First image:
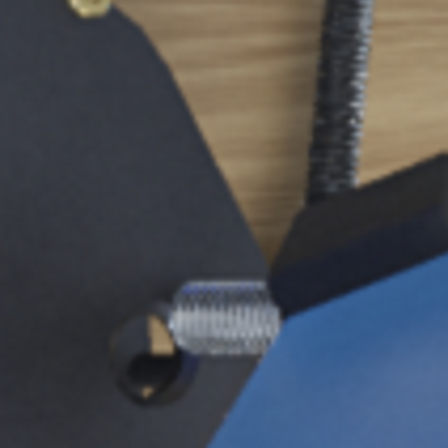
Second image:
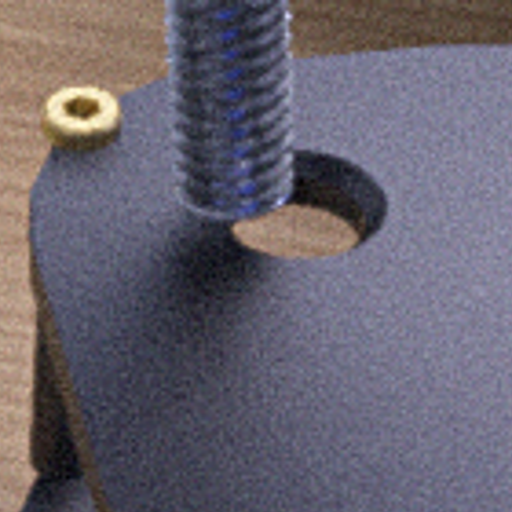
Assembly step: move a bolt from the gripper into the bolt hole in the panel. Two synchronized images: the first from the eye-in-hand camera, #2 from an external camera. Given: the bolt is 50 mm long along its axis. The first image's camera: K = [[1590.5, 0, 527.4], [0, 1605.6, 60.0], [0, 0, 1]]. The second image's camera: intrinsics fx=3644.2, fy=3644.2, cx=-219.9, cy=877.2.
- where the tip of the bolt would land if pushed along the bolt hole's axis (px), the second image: (229, 225)
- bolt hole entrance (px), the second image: (299, 203)
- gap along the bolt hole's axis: 2.6 mm
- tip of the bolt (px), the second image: (232, 193)
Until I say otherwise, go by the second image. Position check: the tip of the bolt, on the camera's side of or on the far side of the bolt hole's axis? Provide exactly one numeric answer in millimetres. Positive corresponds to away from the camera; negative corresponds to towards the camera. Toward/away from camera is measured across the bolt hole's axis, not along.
-3.0
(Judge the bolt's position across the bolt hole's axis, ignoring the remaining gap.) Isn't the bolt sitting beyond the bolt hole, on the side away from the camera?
No
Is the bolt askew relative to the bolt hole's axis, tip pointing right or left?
right
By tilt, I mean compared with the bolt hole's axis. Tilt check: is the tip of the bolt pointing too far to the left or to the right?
right
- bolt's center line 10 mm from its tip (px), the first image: (255, 318)
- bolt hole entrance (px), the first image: (155, 354)
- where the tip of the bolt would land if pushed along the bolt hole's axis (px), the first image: (182, 317)
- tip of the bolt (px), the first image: (195, 316)
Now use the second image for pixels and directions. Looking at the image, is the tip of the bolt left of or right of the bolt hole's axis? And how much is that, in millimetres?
4.4 mm left
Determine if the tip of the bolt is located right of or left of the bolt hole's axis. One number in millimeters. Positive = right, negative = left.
-4.4
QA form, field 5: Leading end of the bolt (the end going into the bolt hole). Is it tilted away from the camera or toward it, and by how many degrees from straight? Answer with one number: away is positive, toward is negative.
-5°
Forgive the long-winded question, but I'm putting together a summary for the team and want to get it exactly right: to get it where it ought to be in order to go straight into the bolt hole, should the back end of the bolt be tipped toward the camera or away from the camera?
Toward
